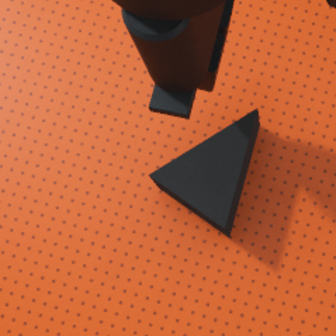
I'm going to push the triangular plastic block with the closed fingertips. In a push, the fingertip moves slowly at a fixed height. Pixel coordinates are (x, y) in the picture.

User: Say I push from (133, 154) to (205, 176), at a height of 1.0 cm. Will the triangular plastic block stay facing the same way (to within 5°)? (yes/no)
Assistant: no
